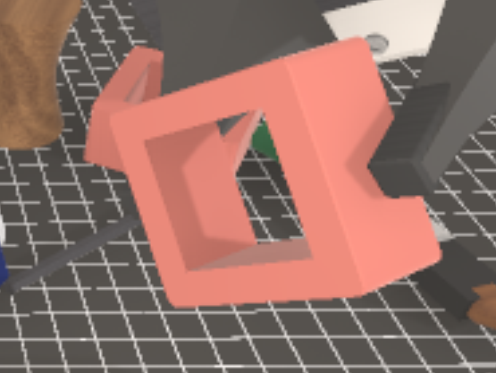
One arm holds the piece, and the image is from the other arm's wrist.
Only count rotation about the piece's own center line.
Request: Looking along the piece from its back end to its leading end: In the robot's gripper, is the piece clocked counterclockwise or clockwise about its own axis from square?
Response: Clockwise
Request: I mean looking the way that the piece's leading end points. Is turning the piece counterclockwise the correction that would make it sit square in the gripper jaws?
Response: Yes
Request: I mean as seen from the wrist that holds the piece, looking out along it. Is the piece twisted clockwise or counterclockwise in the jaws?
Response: Clockwise
